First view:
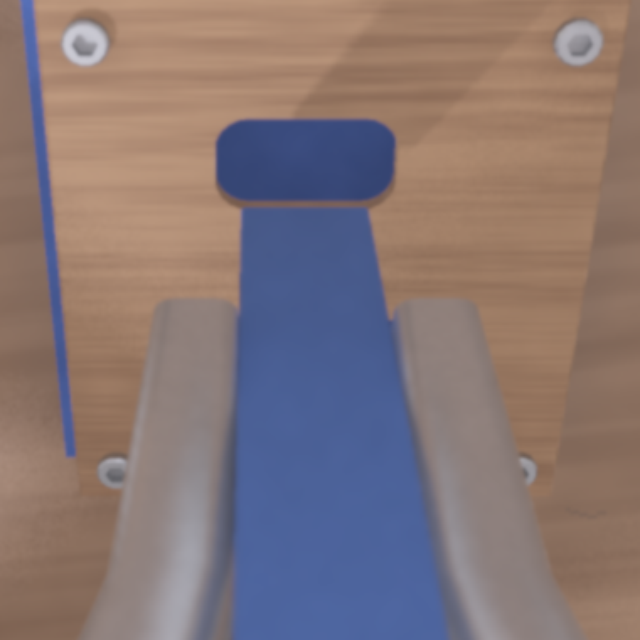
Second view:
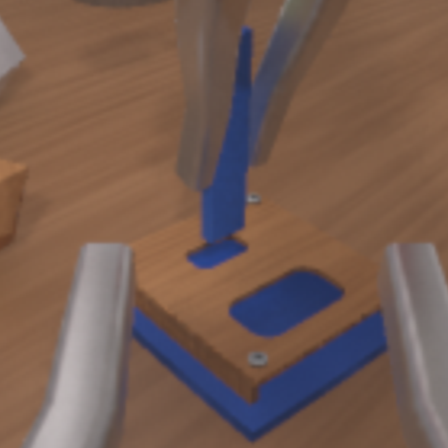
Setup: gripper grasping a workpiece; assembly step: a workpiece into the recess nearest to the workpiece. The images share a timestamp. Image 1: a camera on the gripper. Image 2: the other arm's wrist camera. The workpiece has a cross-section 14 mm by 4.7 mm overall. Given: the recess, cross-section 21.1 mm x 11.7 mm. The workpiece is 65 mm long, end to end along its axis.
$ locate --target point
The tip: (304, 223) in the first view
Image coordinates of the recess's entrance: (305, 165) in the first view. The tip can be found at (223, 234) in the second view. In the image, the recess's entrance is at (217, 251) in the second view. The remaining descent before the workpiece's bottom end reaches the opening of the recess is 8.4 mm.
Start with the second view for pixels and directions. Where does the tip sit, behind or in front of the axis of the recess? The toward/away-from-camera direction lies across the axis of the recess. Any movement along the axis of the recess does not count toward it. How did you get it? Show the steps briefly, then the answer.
The second view: tip at (223, 234), recess at (217, 251)
The first view: tip at (304, 223), recess at (305, 165)
Let g be the gap along the axis, d the offset away from the second view's camera, and s the offset to the right in the second view
s ≈ 1.7 mm
In the second view it looks 5.3 mm out along the axis: 0.81 g + 0.58 d = 5.3
In the first view it looks 6.4 mm out along the axis: 0.44 g - 0.61 d + 0.66 s = 6.4
Solving: g = 8.4 mm, d = -2.6 mm
So: in front
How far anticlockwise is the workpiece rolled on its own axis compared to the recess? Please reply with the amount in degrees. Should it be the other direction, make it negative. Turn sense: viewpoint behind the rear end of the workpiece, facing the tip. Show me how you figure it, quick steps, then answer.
Across its tip, its midline runs from (206, 241) to (239, 226)
Matched to the recess, that would run from (206, 241) to (239, 226)
So it's rolled about 0°
So: 0
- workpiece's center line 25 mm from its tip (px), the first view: (314, 355)
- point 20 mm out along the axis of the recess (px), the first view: (314, 252)
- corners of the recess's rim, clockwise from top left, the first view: (214, 118), (399, 118), (393, 209), (215, 209)
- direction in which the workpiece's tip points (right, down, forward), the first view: [0.00, -0.47, 0.88]
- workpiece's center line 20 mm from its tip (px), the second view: (224, 177)
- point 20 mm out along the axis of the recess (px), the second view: (218, 197)
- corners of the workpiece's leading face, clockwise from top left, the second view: (203, 238), (235, 224), (243, 229), (210, 244)
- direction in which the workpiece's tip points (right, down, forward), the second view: [-0.02, 0.86, 0.50]
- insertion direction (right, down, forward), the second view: [-0.02, 0.86, 0.51]
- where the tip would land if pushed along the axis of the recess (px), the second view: (222, 255)
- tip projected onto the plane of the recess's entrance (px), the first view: (301, 188)
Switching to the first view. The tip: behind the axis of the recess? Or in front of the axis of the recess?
behind
